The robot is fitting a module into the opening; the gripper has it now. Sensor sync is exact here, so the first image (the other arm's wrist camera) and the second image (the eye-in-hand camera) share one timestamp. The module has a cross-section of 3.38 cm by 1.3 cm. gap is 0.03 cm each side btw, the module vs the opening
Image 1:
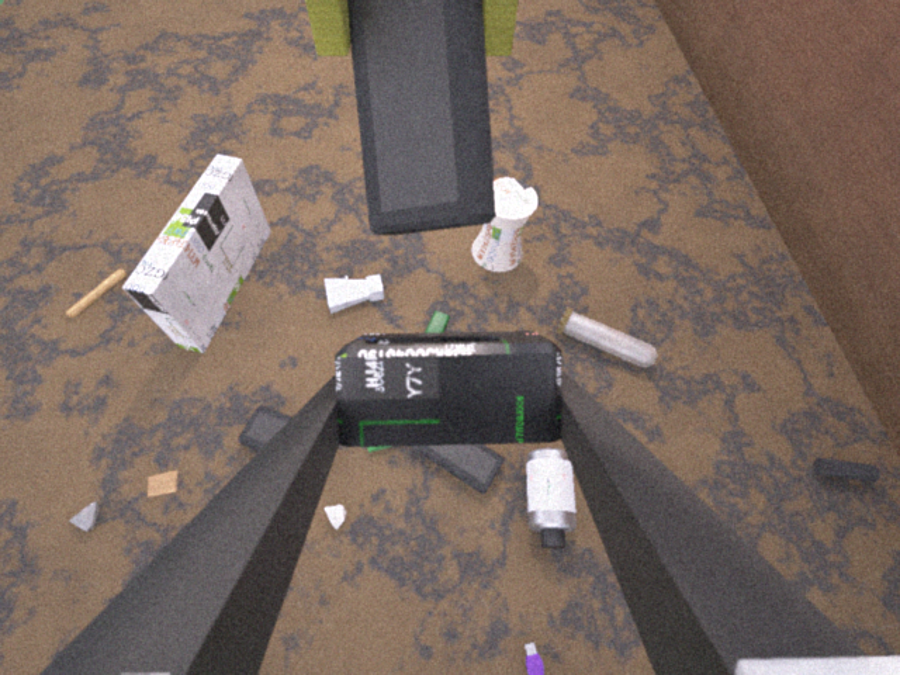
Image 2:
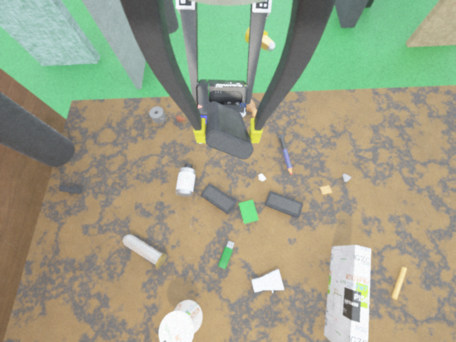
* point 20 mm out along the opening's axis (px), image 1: (430, 259)
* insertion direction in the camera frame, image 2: [0.00, -0.56, 0.83]
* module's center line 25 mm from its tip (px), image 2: (226, 122)
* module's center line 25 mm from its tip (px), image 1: (423, 127)
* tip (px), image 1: (431, 229)

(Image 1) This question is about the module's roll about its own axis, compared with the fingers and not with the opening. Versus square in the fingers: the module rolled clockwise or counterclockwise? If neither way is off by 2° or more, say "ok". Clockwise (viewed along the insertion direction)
clockwise

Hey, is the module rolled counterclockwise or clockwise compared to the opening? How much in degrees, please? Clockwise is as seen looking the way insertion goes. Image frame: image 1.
23° clockwise
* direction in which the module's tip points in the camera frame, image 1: [0.08, 0.99, 0.14]
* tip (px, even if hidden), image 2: (224, 112)
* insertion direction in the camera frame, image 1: [0.02, 0.99, 0.11]

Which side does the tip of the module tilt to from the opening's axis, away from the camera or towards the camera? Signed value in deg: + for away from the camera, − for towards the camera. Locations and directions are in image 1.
2
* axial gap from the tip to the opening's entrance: 28.1 mm
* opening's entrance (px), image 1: (432, 339)
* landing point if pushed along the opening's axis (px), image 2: (225, 103)

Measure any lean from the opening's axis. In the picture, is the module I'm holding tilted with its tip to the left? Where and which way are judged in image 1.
No

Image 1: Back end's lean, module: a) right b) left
b
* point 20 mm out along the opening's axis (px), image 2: (225, 104)

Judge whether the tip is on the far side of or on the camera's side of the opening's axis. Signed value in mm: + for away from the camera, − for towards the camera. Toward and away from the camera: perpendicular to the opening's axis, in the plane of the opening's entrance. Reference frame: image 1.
5.7

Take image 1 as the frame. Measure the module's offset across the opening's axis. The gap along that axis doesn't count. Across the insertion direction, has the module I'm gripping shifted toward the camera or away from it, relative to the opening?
It has shifted away from the camera.
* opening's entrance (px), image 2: (225, 98)
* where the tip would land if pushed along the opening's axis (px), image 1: (434, 337)

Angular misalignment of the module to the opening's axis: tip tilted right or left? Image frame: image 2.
left

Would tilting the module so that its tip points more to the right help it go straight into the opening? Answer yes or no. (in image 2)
yes
